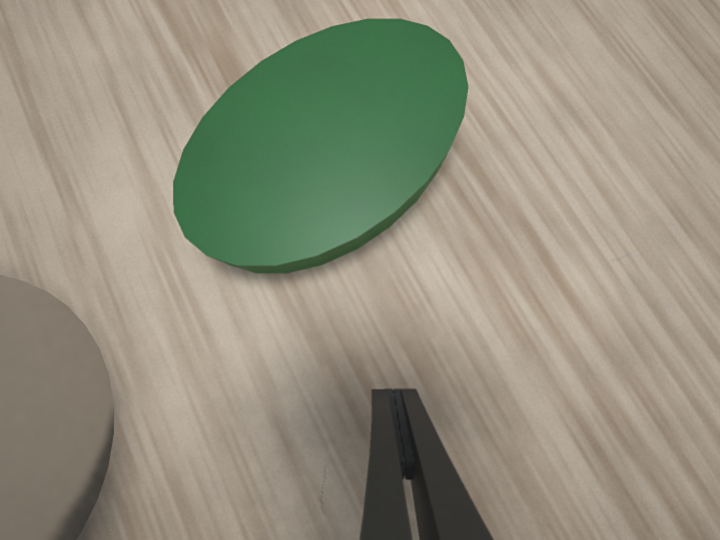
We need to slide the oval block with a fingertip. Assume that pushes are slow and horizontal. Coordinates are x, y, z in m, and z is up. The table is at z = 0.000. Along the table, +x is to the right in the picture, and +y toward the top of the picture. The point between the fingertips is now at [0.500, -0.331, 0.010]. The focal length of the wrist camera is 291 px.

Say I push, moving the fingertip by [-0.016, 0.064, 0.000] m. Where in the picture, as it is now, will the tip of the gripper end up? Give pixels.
[344, 203]

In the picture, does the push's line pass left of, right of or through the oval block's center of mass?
Through it

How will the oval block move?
It slides along with almost no turn.

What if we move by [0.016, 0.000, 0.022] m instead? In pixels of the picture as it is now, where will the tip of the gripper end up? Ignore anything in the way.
[467, 417]

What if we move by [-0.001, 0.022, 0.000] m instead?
[390, 325]
